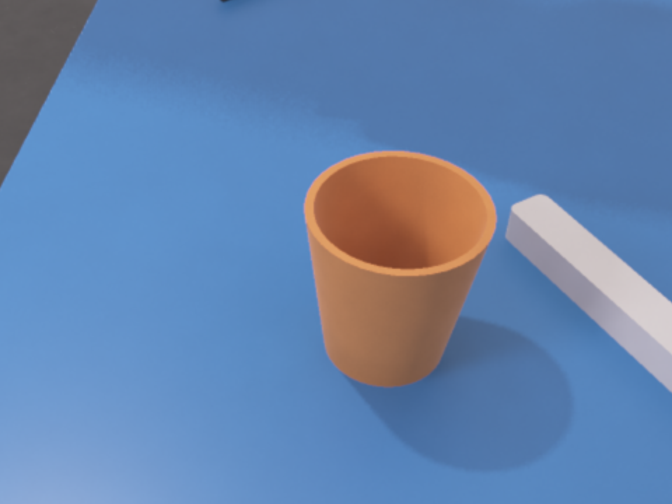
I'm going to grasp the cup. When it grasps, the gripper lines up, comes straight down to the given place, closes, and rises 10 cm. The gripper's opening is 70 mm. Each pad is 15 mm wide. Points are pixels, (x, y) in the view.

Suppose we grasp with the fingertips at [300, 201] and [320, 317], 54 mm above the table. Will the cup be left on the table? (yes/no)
yes
